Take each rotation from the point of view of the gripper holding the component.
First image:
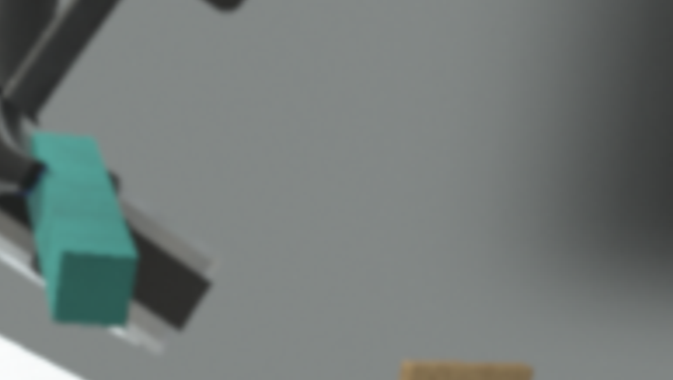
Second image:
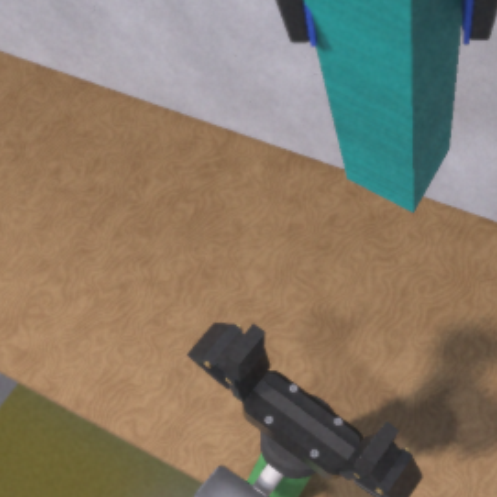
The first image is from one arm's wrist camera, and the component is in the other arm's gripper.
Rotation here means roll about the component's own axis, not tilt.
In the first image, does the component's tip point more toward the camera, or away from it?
toward
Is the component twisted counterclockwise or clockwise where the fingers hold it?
clockwise
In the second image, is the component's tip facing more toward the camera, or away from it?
away
